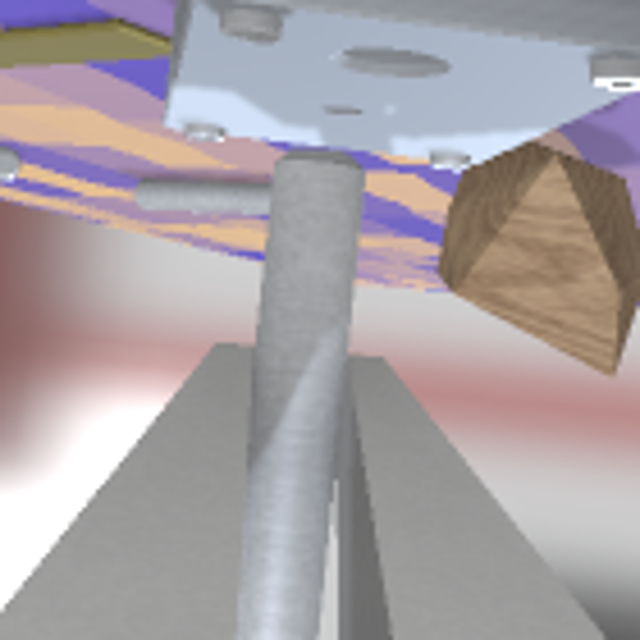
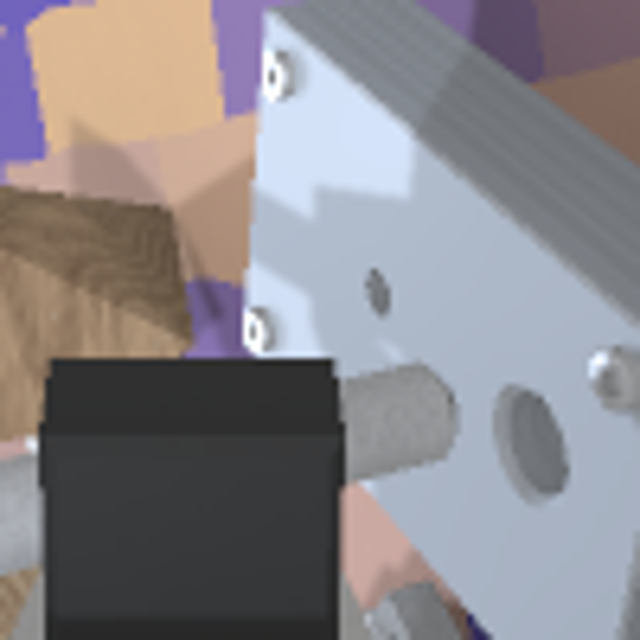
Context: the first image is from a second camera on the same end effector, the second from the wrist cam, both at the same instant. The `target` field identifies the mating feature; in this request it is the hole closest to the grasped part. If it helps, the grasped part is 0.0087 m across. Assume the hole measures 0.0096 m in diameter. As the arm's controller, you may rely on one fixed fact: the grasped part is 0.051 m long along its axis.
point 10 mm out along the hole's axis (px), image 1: (380, 168)
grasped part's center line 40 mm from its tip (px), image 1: (276, 583)
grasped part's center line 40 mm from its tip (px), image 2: (6, 515)
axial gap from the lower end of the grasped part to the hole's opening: 9 mm
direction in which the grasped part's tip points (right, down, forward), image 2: [0.91, -0.15, 0.40]
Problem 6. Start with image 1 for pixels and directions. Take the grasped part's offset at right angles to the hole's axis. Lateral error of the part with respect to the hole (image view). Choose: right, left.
Left
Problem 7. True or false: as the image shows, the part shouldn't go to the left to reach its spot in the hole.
True
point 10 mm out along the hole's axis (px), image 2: (434, 472)
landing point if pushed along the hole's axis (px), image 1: (330, 59)
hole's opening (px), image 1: (390, 63)
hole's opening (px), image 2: (529, 446)
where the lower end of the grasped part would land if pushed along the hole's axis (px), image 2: (526, 386)
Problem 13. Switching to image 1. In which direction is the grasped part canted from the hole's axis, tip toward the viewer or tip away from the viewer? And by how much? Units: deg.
0 degrees
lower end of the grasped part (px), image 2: (440, 408)
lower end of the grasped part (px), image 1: (321, 153)
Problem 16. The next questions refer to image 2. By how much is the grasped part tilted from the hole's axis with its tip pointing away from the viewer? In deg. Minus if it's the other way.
0
